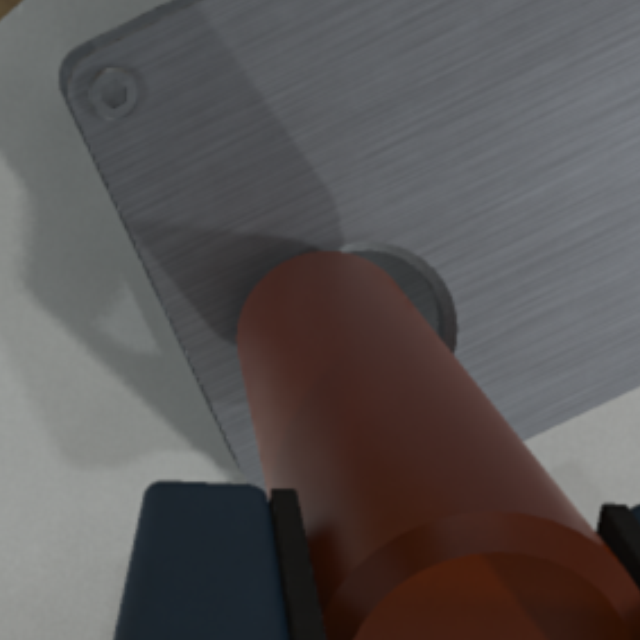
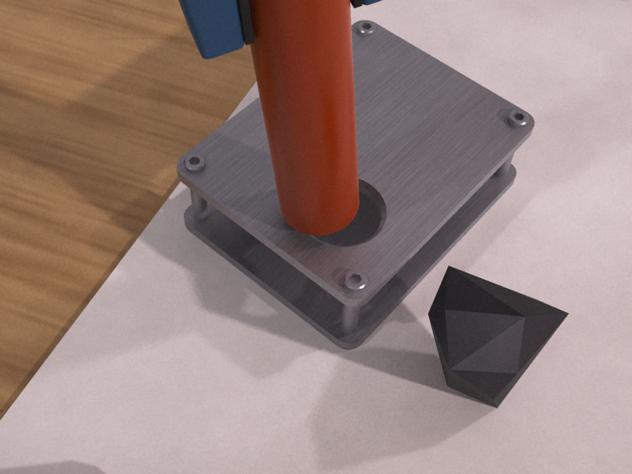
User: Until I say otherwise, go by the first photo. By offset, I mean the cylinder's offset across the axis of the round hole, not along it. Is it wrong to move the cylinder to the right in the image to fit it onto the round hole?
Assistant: No
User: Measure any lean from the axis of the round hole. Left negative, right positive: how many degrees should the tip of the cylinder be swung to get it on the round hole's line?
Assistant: -7°
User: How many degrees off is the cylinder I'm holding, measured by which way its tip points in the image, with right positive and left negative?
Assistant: 7°
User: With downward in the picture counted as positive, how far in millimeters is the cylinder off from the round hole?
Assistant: -1.8 mm
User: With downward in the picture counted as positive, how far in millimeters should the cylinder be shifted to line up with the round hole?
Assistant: +1.8 mm
